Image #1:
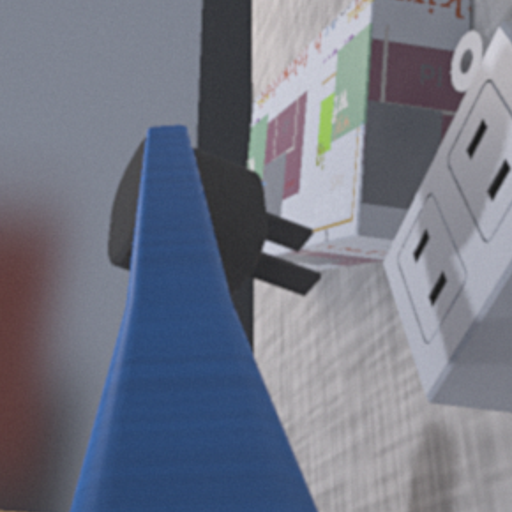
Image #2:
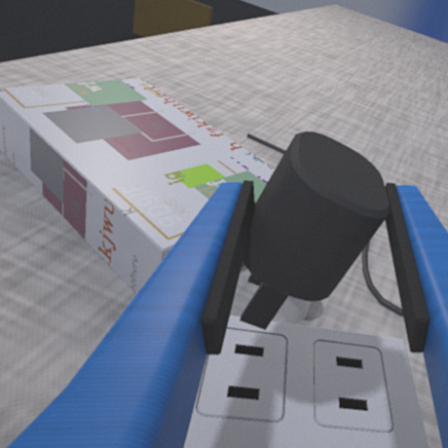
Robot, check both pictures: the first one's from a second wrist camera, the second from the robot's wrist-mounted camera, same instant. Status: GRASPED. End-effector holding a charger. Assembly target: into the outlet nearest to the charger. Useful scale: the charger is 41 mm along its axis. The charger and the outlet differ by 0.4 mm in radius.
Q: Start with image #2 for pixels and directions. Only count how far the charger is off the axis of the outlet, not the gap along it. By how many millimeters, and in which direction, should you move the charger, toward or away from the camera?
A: 1.3 mm away from the camera
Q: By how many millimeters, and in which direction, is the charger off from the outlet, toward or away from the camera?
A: 1.3 mm toward the camera
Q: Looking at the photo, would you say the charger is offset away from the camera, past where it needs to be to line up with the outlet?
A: No
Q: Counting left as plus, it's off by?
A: 2.1 mm
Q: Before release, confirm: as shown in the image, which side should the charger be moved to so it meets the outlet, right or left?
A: Right
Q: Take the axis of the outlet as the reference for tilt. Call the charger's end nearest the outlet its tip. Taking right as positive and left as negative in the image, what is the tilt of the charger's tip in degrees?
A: -15°
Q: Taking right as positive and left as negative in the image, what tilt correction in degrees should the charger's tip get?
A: 15°
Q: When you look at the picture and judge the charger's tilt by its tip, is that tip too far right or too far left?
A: The tip is too far left.
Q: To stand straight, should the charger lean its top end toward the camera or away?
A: toward
